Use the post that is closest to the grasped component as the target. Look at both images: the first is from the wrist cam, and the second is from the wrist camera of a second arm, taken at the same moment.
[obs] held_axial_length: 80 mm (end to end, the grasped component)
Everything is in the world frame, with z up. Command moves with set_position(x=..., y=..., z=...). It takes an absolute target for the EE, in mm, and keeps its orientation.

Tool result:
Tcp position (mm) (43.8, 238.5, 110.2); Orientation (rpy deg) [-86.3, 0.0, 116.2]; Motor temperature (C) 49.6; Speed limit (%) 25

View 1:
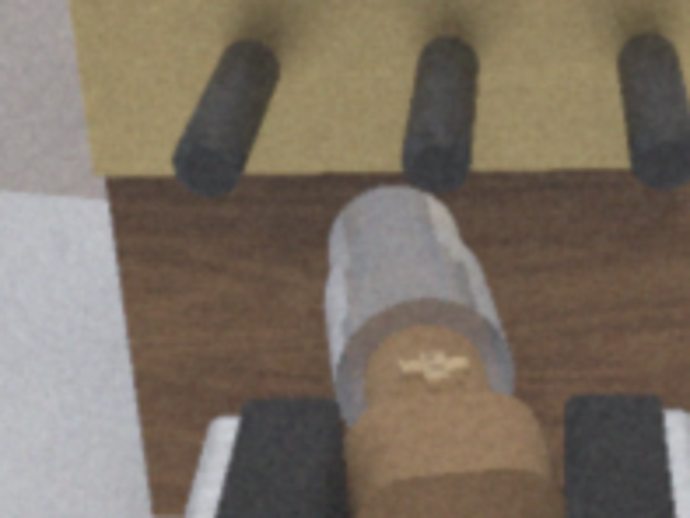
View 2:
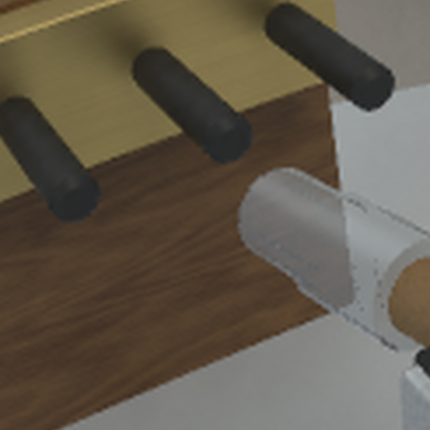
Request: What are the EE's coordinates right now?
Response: (43.8, 238.5, 110.2)
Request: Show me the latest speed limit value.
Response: 25%
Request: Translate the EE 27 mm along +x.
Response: set_position(x=70.8, y=238.5, z=110.2)
